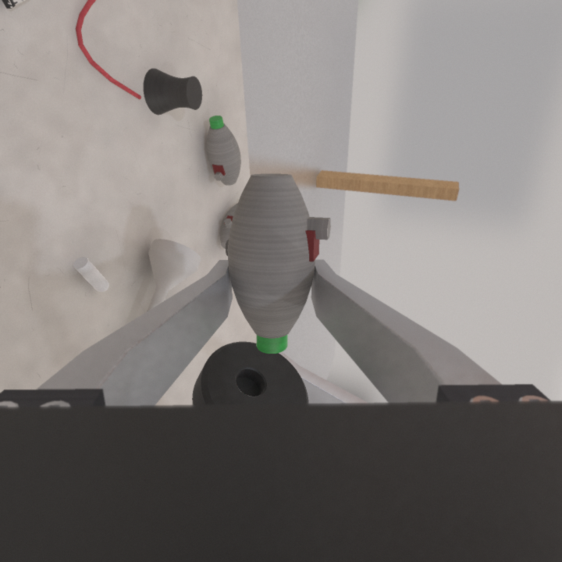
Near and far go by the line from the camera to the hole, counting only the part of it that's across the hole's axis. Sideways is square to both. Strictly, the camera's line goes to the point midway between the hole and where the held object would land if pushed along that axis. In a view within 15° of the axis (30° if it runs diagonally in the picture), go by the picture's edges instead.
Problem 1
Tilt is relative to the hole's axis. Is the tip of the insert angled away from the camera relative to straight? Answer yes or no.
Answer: no

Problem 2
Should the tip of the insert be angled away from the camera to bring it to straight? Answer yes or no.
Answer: yes

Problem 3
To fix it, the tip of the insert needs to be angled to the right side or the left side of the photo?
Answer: It needs to be angled to the left side.

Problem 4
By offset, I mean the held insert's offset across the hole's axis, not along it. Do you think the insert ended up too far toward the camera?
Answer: No

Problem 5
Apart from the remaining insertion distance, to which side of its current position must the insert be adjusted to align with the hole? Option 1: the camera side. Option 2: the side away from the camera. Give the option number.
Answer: 1
